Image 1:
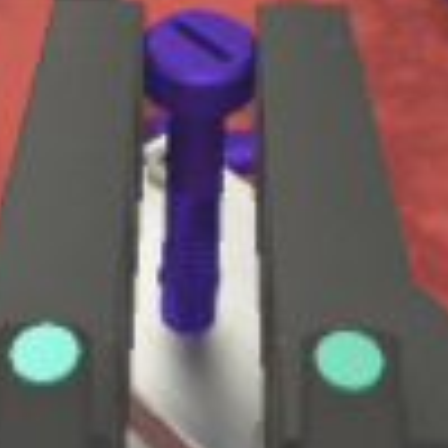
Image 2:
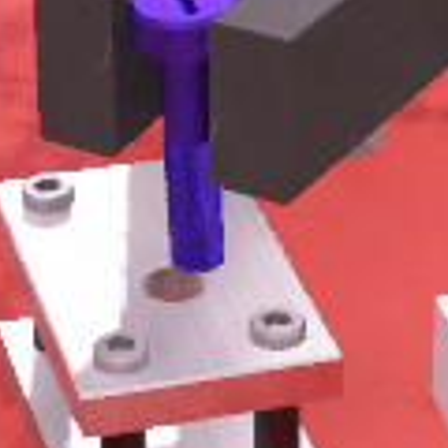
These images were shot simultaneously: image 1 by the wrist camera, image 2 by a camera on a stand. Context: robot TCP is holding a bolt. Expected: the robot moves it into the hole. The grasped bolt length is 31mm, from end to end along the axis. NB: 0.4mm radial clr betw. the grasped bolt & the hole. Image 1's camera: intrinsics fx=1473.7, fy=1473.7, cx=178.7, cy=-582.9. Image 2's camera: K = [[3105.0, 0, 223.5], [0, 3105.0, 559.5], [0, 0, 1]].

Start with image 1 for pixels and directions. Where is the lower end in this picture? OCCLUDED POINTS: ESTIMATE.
[188, 314]
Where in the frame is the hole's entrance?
[189, 276]
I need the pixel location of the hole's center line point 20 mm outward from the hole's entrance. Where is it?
[190, 109]
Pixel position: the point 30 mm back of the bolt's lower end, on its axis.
[200, 49]
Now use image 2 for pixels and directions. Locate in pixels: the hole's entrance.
[173, 284]
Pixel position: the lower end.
[197, 259]
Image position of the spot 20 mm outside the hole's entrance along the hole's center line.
[170, 117]
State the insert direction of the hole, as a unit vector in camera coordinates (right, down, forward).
[0.01, 0.80, 0.61]
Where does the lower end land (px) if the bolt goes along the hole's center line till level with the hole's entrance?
[197, 261]
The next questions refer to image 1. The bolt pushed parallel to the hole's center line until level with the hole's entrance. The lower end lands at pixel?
[188, 316]
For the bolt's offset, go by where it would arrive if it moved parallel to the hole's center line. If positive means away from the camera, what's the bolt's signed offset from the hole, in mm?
-5.2 mm
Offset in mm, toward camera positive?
5.2 mm
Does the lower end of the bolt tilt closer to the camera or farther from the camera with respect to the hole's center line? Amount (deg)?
closer, 1°
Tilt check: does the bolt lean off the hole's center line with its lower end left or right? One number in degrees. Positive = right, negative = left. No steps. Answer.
-2
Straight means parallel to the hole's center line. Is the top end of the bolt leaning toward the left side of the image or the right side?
Right side
